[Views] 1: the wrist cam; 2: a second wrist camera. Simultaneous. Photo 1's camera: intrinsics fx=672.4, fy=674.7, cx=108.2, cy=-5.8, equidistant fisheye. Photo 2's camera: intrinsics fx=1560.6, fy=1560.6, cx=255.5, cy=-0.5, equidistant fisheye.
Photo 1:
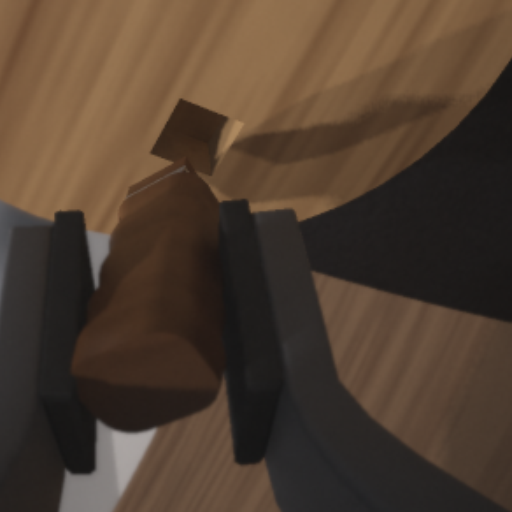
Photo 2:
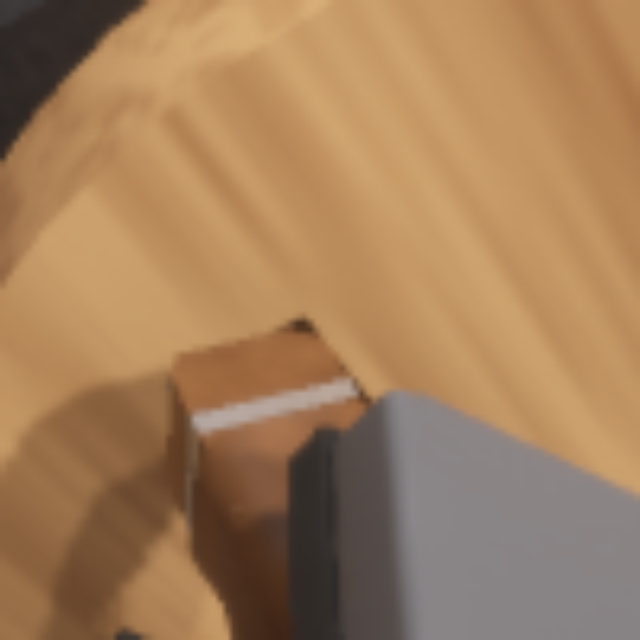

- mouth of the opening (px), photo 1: (196, 138)
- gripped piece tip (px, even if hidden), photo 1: (175, 190)
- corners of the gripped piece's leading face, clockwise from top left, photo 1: (142, 182), (183, 160), (208, 198), (167, 219)
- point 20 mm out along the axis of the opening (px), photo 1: (208, 265)
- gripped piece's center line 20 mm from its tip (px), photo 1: (160, 290)
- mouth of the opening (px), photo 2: (272, 397)
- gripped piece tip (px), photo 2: (229, 381)
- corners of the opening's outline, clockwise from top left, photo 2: (162, 385), (304, 314), (378, 408), (242, 473)
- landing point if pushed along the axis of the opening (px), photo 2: (221, 333)
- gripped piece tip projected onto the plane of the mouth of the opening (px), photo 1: (174, 173)

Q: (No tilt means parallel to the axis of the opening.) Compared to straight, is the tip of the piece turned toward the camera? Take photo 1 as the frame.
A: No

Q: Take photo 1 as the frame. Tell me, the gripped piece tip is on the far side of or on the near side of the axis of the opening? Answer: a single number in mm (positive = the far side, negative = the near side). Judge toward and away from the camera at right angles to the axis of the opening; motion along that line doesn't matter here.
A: 4.4

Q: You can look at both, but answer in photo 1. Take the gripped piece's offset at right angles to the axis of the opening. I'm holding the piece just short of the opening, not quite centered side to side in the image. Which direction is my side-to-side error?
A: Leftward.

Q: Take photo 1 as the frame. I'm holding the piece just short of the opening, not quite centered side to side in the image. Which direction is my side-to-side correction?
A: Rightward.

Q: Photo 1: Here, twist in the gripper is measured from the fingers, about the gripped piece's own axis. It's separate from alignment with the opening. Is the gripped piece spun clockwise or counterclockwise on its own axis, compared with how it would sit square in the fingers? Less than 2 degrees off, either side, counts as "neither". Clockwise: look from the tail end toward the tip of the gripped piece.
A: counterclockwise

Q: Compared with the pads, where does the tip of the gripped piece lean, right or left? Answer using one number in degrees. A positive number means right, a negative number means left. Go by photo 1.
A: 7

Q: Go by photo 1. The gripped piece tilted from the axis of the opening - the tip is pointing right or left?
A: right

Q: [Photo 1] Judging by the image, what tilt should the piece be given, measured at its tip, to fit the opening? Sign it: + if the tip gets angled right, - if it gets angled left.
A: -4°

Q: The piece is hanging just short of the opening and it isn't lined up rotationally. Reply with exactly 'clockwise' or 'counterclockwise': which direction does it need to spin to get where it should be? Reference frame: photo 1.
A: counterclockwise

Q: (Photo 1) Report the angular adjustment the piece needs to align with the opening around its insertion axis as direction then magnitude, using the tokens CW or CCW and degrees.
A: CCW 32

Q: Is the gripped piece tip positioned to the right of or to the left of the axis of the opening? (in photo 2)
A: left

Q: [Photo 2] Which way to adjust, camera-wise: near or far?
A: Far.

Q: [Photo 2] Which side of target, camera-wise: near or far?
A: Near.
